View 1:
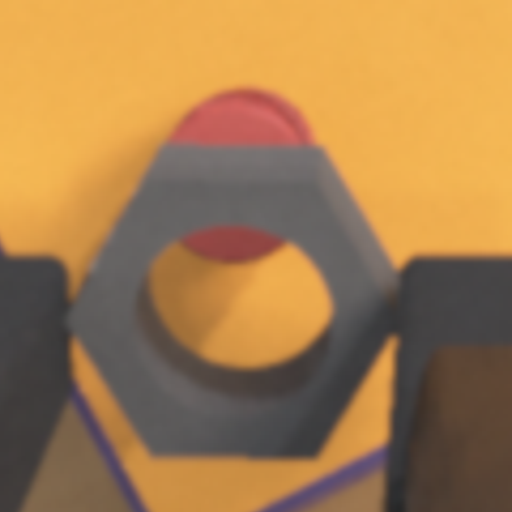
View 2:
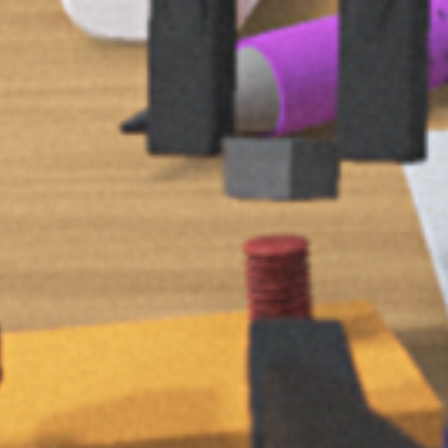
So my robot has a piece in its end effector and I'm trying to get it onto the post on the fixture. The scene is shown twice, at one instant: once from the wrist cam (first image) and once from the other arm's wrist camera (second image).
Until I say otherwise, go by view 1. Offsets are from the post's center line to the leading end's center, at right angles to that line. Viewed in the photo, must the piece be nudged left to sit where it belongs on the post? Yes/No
Yes
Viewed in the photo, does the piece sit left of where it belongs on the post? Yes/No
No
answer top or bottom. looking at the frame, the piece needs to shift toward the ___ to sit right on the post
top
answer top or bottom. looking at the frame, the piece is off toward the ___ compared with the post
bottom
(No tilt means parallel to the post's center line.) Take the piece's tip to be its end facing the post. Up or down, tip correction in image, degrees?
Down 9°
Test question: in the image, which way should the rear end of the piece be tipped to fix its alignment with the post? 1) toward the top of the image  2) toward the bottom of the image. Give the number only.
1
